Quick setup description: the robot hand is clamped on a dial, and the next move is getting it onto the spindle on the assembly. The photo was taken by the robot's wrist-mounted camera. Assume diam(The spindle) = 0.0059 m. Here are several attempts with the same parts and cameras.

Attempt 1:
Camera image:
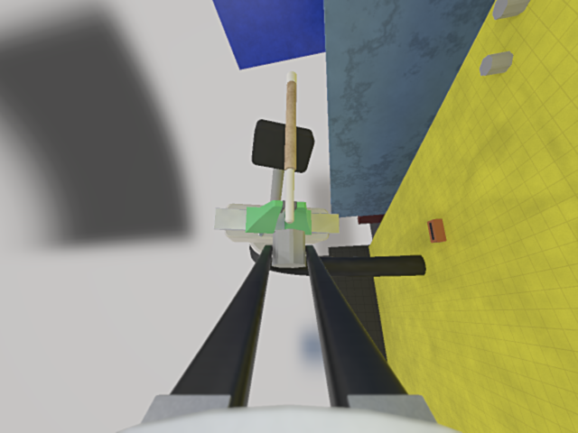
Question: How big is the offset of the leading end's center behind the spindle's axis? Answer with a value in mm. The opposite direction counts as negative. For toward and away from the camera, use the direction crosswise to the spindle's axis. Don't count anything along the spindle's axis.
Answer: 4.0
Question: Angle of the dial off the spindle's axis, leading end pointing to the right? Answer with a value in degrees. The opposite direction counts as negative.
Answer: -1

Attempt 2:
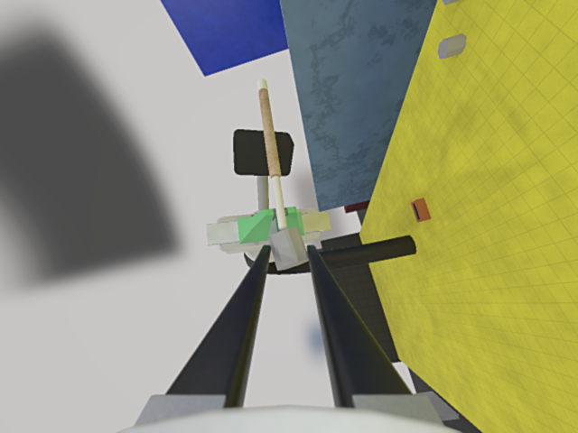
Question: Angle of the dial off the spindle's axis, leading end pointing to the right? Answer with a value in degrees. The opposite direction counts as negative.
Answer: -10

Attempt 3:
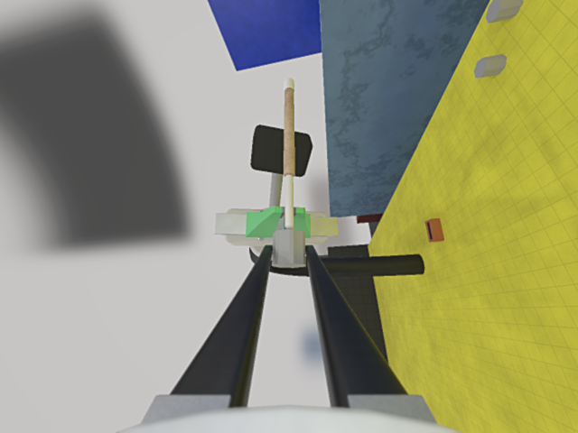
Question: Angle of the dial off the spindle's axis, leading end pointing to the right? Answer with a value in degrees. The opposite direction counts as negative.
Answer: 0

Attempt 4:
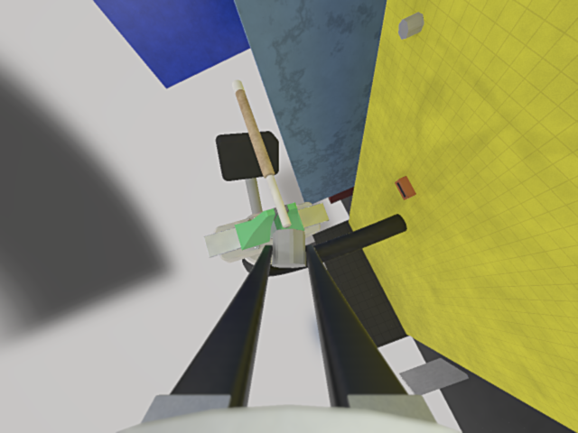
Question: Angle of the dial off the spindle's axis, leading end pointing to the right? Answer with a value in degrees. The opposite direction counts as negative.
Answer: 19

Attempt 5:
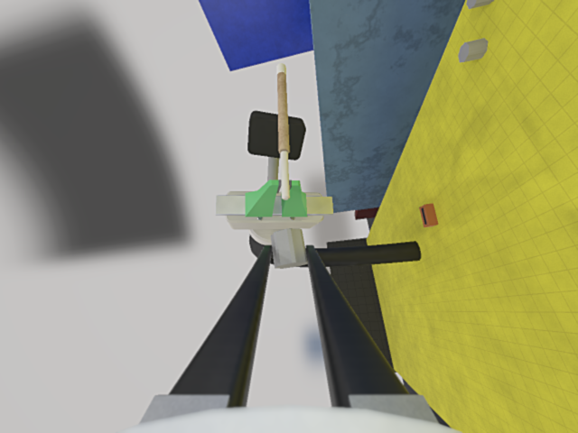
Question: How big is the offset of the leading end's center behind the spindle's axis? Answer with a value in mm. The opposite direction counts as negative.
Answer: -3.4
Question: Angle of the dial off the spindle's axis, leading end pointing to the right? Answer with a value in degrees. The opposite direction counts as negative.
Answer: -7

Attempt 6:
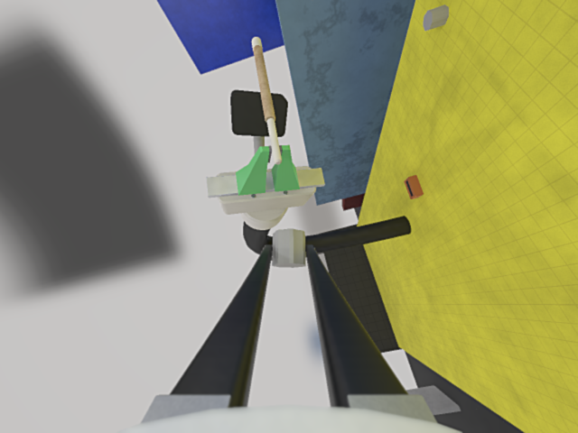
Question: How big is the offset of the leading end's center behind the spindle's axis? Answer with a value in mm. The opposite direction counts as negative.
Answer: 4.4
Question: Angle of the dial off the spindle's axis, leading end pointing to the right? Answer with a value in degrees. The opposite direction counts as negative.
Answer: 10

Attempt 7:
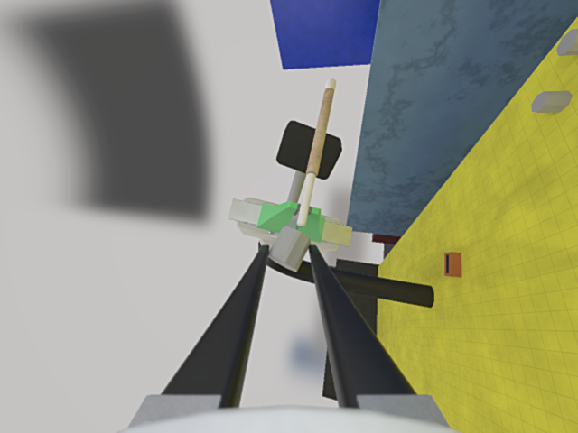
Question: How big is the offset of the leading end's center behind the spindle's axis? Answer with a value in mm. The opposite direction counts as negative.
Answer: 3.7
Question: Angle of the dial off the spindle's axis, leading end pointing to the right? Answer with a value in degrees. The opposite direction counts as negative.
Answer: 15

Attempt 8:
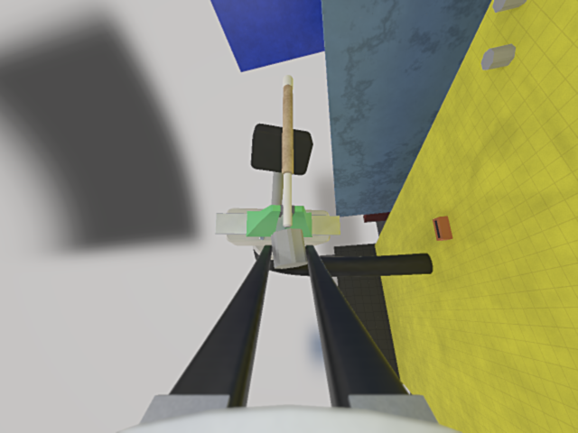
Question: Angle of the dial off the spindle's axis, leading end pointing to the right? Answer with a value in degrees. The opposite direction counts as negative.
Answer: -8
